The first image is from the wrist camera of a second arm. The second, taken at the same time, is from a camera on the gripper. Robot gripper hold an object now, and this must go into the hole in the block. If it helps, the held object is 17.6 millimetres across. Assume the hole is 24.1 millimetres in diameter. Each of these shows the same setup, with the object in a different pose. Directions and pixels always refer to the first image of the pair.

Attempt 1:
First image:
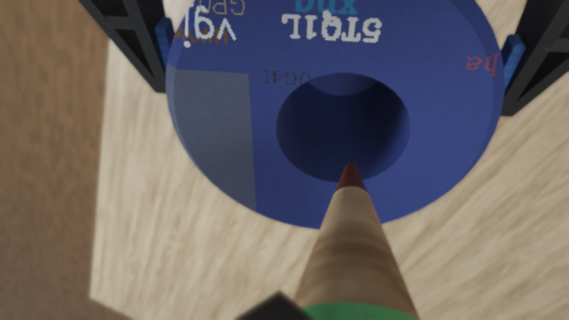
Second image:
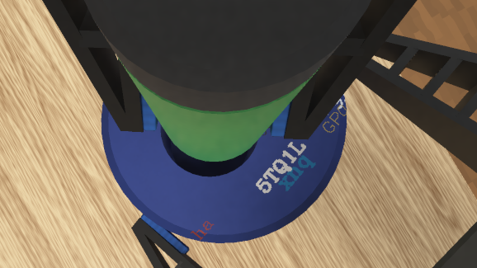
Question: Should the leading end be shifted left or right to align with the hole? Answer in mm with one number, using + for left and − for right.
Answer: +1.6
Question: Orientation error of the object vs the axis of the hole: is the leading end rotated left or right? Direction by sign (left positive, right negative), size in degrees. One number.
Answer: 0
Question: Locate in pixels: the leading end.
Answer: (351, 167)
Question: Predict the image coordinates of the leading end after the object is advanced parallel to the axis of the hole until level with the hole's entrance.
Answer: (350, 124)

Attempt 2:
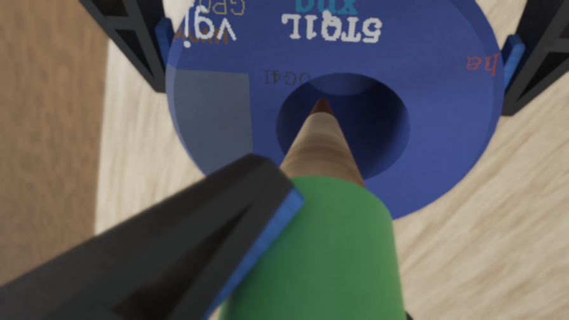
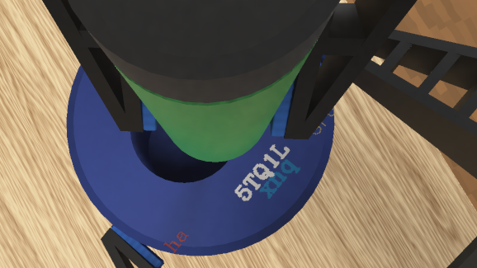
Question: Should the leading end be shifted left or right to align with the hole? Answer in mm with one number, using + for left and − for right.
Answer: -3.6
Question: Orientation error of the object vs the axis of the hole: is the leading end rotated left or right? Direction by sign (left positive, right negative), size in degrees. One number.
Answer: +1
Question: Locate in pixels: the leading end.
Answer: (322, 102)
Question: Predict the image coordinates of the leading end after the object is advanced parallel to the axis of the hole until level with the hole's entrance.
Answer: (322, 102)

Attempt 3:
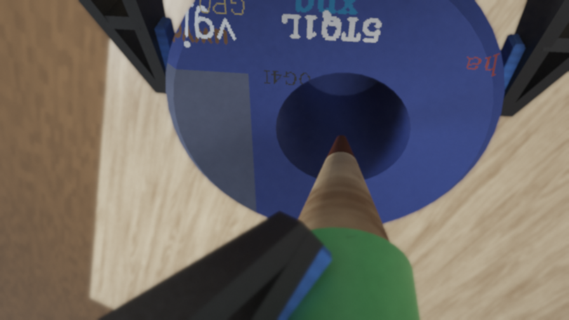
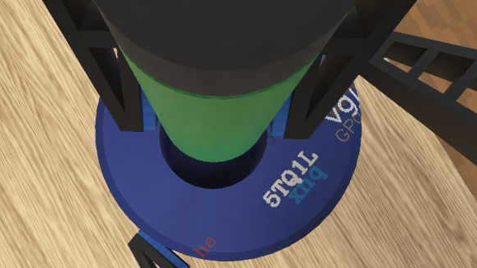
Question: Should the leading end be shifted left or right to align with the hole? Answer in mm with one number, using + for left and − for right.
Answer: 0.0
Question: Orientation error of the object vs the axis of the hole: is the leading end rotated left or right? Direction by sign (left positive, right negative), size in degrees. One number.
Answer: 0
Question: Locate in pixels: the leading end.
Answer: (341, 139)
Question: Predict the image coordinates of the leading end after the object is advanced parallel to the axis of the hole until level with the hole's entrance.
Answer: (341, 133)

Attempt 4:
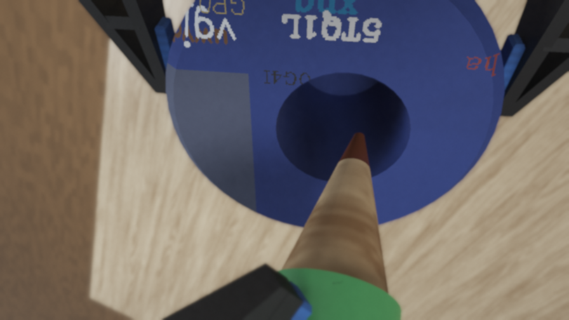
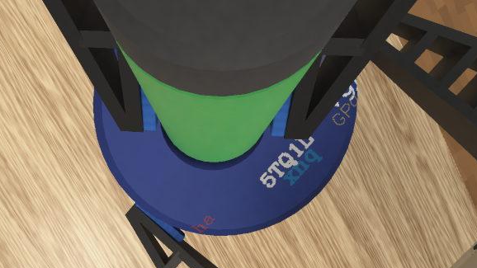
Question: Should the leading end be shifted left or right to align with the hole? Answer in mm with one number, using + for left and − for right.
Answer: +3.1
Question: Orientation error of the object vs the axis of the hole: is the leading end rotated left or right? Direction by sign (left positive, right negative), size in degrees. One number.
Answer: -8
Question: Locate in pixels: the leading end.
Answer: (359, 136)
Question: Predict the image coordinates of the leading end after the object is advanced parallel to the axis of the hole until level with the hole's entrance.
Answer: (358, 125)
